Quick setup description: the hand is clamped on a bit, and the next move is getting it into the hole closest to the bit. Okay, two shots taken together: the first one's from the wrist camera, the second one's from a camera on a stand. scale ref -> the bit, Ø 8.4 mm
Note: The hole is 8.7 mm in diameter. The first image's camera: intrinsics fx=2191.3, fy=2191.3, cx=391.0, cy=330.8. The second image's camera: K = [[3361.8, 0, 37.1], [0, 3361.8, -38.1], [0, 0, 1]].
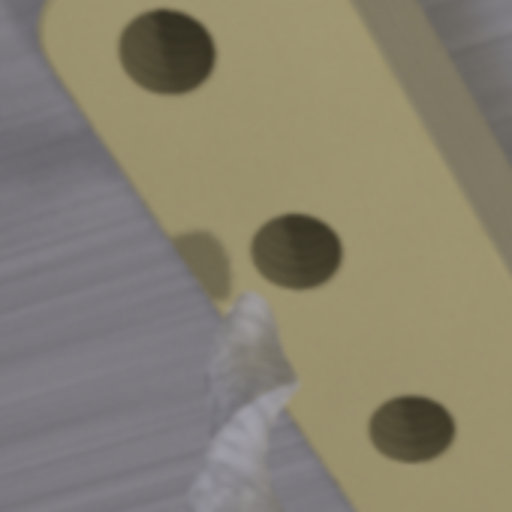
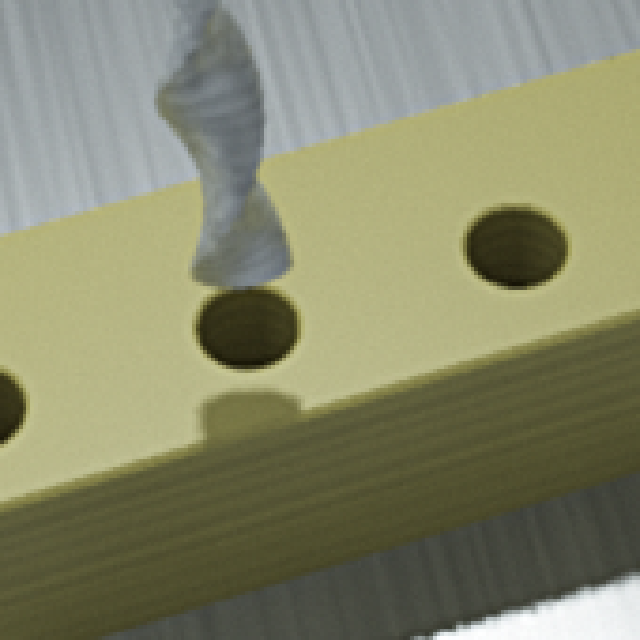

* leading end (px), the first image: (257, 329)
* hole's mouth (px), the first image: (296, 254)
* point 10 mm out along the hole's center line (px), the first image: (290, 314)
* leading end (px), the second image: (241, 269)
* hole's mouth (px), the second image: (247, 326)
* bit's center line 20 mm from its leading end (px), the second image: (210, 107)
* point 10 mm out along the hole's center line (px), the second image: (242, 253)
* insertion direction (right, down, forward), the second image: [0.09, 0.67, 0.73]
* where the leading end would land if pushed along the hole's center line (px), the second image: (248, 355)
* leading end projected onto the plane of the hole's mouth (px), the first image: (265, 258)
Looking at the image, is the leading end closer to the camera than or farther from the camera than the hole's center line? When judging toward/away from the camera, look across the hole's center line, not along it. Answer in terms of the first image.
farther
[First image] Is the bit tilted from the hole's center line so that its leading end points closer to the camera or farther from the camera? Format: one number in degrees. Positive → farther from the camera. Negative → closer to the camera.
+4.3
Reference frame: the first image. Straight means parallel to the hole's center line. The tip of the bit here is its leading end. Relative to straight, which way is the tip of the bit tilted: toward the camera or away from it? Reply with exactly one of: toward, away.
away
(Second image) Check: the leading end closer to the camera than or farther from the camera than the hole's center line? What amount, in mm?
3 mm closer
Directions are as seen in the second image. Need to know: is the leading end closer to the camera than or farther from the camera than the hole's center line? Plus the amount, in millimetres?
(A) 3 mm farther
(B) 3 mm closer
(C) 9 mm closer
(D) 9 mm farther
B
